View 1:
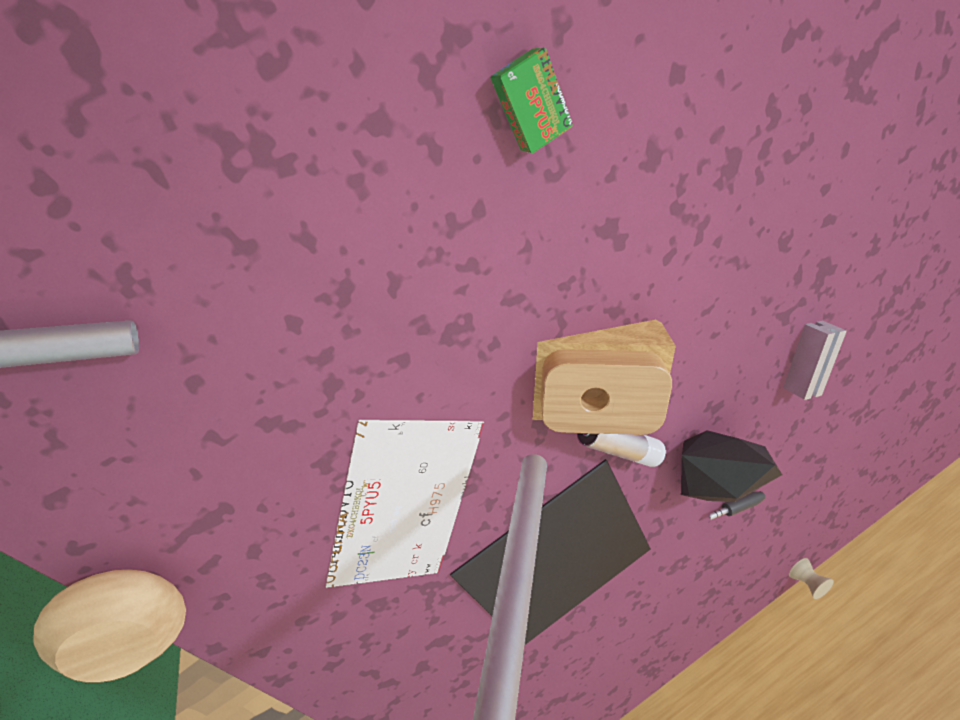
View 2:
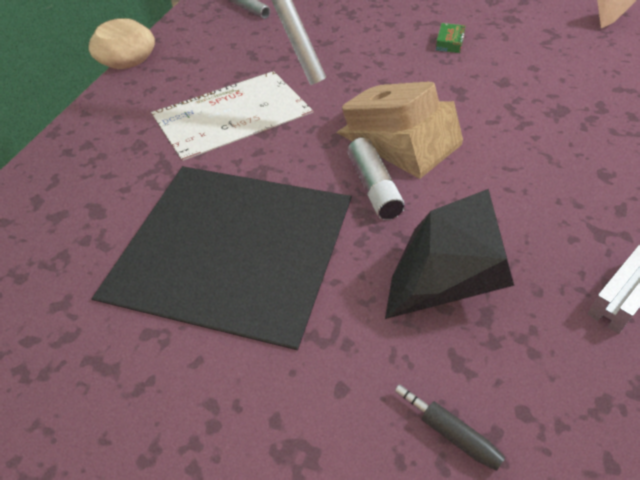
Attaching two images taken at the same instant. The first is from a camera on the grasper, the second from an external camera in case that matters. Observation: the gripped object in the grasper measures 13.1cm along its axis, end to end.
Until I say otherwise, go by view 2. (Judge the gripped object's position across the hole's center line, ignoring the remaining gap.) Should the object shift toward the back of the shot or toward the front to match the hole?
Toward the front
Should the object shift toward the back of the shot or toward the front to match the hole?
Toward the front
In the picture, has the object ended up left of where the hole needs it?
Yes
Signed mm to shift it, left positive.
-30 mm
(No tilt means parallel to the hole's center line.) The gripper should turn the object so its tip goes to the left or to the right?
So the tip goes to the left.
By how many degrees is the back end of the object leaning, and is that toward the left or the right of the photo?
5.5°, toward the left.
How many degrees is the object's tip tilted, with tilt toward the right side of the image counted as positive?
5.5°
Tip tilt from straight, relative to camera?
6.1° toward the camera.
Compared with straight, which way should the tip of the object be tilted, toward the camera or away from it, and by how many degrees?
Away from the camera, 6.1°
